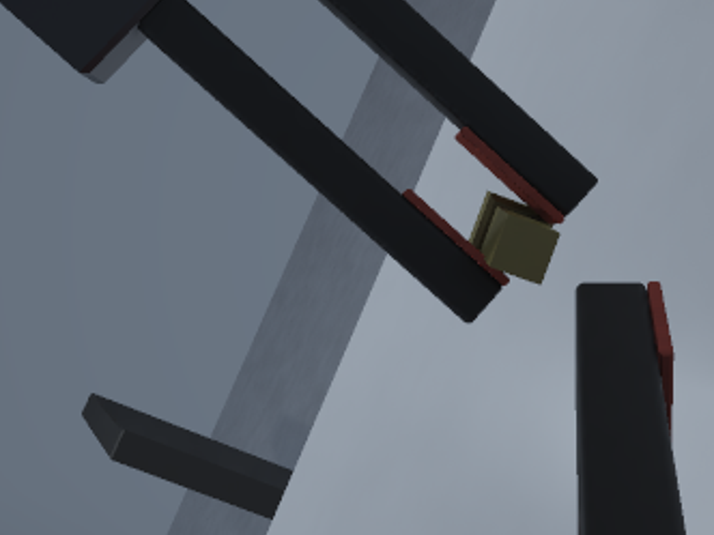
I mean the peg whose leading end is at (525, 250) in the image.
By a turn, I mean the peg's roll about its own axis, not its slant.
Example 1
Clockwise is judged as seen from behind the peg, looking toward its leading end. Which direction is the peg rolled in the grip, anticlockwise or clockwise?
Clockwise
